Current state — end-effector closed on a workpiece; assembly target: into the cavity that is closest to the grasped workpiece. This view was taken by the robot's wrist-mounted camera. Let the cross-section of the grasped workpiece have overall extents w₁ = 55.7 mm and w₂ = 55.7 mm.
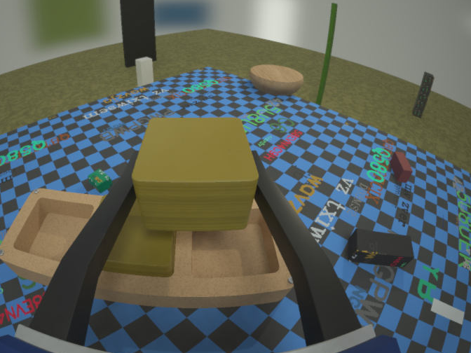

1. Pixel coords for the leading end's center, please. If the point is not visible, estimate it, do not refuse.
[195, 193]
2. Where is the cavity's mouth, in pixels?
[233, 240]
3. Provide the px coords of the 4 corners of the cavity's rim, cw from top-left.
[192, 210], [264, 207], [280, 271], [191, 278]
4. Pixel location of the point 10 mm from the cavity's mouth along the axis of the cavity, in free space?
[234, 232]
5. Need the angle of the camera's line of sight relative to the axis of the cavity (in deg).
32.4°
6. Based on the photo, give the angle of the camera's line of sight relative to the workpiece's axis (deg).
43.0°
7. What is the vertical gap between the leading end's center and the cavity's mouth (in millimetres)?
39.8 mm
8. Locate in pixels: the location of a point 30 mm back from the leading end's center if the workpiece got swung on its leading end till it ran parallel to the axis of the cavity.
[195, 155]
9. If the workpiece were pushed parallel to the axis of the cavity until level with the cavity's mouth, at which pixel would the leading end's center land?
[195, 230]
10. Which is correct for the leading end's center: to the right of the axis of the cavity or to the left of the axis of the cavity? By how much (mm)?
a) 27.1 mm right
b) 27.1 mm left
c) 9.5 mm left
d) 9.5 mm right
b
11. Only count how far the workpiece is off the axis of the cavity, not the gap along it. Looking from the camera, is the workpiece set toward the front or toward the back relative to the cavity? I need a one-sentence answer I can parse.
It is set toward the back.
